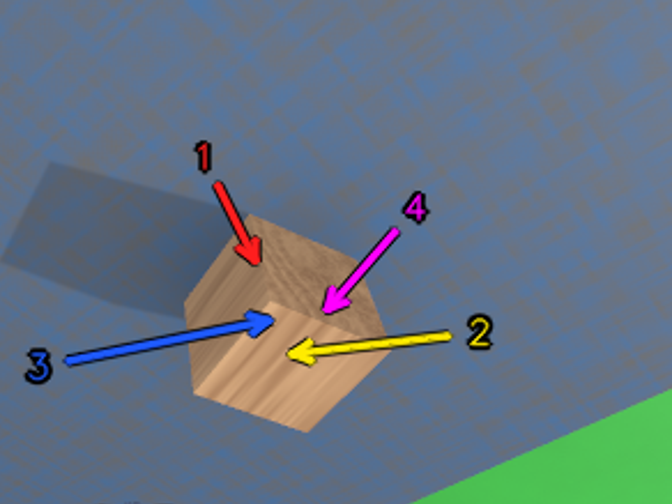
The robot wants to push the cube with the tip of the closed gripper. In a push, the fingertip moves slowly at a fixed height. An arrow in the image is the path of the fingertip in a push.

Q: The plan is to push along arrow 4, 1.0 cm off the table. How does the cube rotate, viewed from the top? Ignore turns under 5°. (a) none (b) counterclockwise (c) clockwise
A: c
